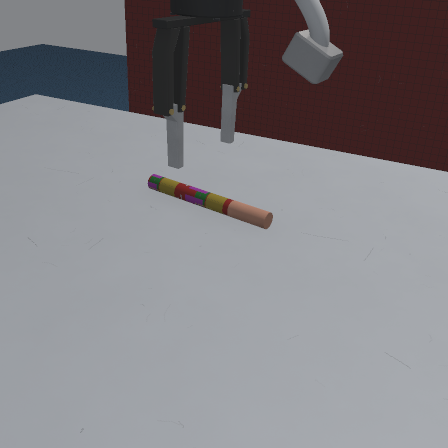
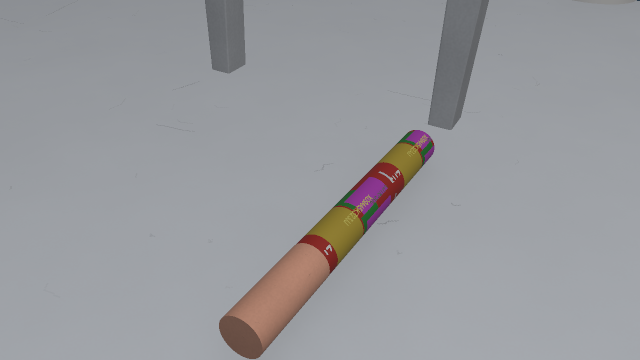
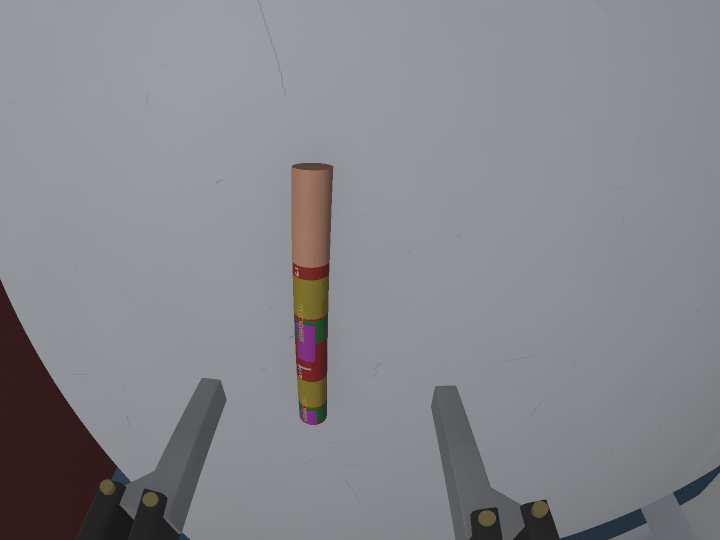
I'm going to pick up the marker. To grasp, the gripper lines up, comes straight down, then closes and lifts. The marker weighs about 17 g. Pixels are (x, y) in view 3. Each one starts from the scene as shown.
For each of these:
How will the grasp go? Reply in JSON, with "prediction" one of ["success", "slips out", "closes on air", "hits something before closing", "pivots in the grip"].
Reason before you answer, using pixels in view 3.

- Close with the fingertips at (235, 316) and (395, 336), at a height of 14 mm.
Way in: clear.
The fingers overlap it by 2 mm from their tips.
They meet a corner or a slope.
That's too steep for friction to hold.
Answer: {"prediction": "slips out"}

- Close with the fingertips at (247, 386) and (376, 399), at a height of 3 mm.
Way in: clear.
The fingers overlap it by 13 mm from their tips.
Width at the pads: 15 mm
Once gripped, the pads press on it head-on.
Weight: about 17 g
Center of mass: (311, 316), 57 mm horizontally from the middle of where it's gripped
The pads can hold that.
Answer: {"prediction": "success"}

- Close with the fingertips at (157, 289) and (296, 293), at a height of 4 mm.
Way in: a finger hits the marker at (308, 297).
Answer: {"prediction": "hits something before closing"}

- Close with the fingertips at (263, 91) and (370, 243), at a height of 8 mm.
Way in: clear.
The fingers overlap it by 8 mm from their tips.
They meet a corner or a slope.
That's too steep for friction to hold.
Answer: {"prediction": "slips out"}

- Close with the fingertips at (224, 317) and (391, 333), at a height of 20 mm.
Way in: clear.
Between the pads: nothing. They close 4 mm short of it.
Answer: {"prediction": "closes on air"}
